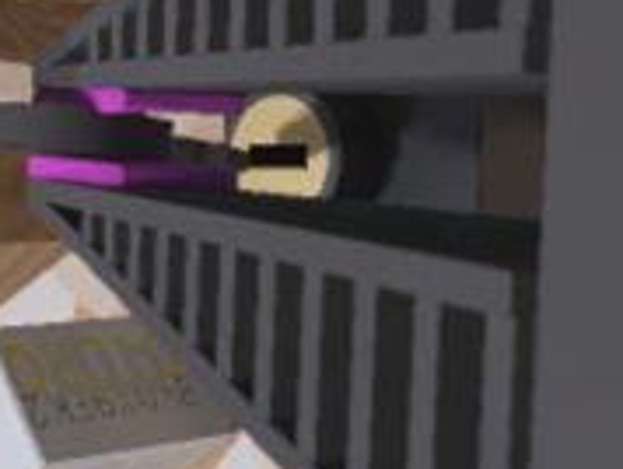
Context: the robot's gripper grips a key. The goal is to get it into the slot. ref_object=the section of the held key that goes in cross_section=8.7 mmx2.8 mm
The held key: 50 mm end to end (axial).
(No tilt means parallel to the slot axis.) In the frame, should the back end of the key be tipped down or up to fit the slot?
down
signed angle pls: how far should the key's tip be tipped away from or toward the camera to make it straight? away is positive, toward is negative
-13°
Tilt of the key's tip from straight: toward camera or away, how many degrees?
Away, 13°
